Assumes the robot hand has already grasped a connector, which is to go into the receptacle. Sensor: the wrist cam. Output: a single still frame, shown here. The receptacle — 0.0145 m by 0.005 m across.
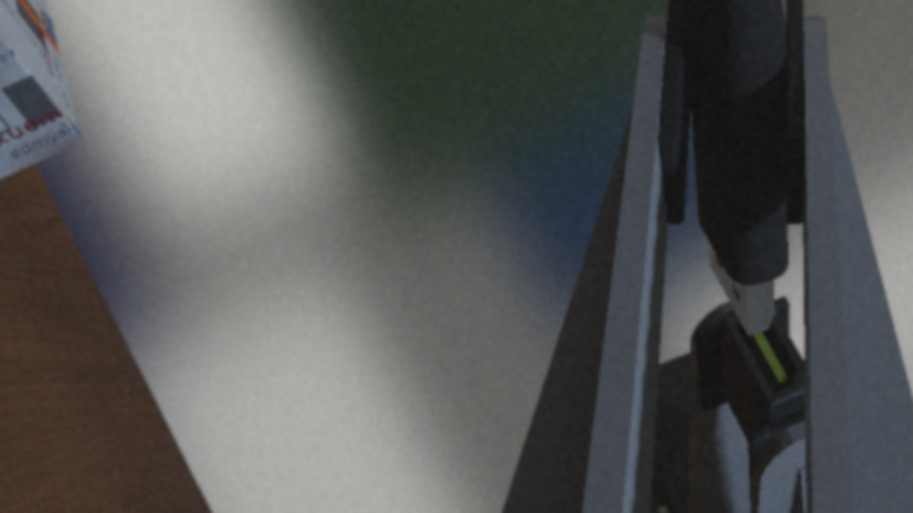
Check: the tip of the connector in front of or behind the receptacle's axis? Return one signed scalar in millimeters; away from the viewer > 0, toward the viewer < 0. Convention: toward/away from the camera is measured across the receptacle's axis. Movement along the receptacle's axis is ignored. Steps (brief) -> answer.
Tip at (744, 295), receptacle at (767, 348)
Gap along the axis ≈ 23.5 mm
Pushed straight in, it lands at (748, 392)
Its miss has a component of 43.3 px toward the viewer
Scale that way ≈ 5.9 px/mm
Offset = 43.3 / 5.9 = 7.3 mm
Answer: -7.3

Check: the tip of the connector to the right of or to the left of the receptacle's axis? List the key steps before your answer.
Tip at (744, 295), receptacle at (767, 348)
Gap along the axis ≈ 23.5 mm
Pushed straight in, it lands at (748, 392)
Its miss has a component of 20.6 px to the left
Scale that way ≈ 6.83 px/mm
Offset = 20.6 / 6.83 = 3.0 mm
Answer: Left

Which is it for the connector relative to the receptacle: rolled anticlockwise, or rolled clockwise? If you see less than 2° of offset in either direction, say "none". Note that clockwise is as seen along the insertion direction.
Clockwise

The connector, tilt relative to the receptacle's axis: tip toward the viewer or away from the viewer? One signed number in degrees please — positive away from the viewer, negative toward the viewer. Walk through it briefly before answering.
Tip at (744, 295)
30 mm back along its center line: (737, 110)
If it were straight, that would be at (738, 139)
The difference has a component of 32.7 px away from the viewer
At about 6.27 px/mm, that's 32.7 / 6.27 = 5.2 mm
Its rear end leans asin(5.2 / 30) = 10° that way, so its tip points toward the viewer
Answer: -10
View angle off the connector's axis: 46°
